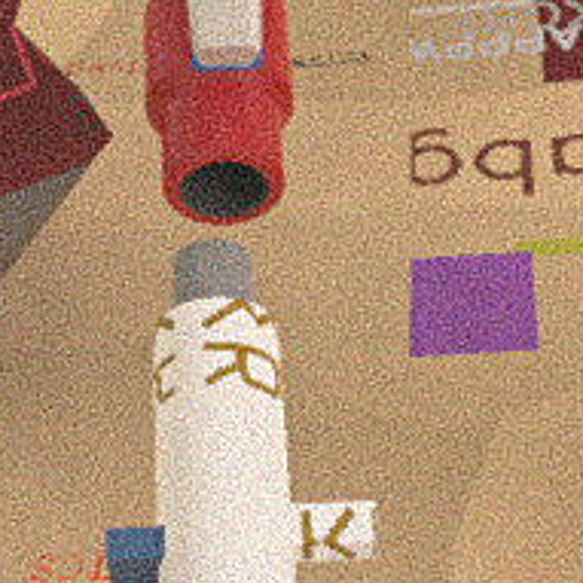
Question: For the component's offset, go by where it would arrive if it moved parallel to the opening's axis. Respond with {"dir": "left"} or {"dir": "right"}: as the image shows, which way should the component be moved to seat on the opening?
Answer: {"dir": "right"}
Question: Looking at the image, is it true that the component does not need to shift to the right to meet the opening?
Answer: No
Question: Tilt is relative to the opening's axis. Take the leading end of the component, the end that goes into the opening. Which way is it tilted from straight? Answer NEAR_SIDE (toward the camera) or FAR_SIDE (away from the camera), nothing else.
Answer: NEAR_SIDE
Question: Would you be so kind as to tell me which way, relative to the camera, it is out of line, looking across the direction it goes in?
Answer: Toward the camera
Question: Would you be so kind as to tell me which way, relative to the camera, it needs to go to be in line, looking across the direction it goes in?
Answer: Away from the camera
